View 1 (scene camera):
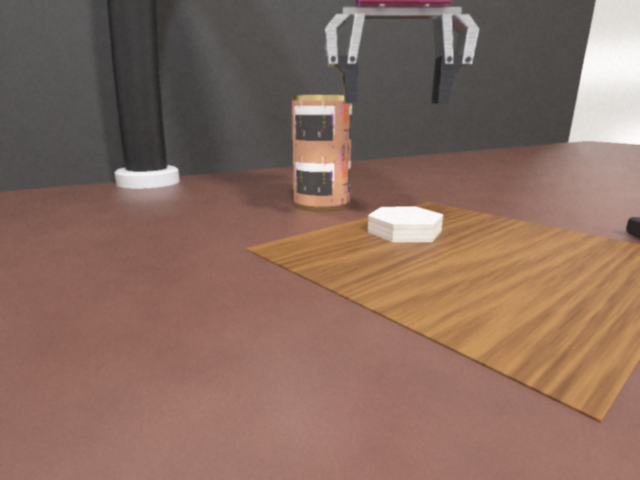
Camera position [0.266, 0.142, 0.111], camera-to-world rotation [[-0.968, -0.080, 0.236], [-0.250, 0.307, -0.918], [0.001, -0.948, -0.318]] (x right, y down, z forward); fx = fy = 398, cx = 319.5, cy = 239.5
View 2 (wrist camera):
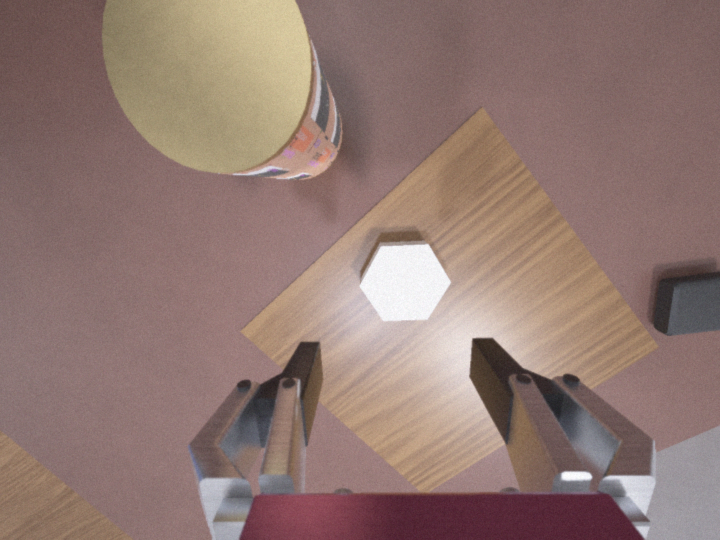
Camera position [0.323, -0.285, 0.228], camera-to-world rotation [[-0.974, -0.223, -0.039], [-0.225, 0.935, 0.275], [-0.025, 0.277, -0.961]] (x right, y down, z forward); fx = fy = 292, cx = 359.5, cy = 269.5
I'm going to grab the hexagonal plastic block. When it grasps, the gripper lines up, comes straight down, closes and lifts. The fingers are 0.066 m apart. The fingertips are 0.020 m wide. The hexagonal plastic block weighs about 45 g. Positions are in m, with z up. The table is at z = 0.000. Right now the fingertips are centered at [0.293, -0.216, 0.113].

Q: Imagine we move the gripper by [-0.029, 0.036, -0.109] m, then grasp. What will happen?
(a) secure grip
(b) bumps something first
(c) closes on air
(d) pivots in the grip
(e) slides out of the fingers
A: c

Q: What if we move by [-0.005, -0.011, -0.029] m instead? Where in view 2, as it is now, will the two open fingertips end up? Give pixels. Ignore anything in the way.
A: [342, 315] and [467, 312]

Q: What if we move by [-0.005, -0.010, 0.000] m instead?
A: [337, 343] and [489, 340]

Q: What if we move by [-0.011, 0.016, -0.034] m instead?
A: [344, 355] and [460, 352]

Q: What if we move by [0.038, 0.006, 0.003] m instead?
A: [232, 358] and [383, 355]

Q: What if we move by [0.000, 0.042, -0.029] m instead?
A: [315, 393] and [429, 391]

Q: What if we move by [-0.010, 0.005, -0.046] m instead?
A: [347, 327] and [457, 324]

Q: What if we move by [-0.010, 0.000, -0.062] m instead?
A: [351, 310] and [453, 307]

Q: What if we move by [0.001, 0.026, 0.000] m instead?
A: [308, 406] and [449, 404]
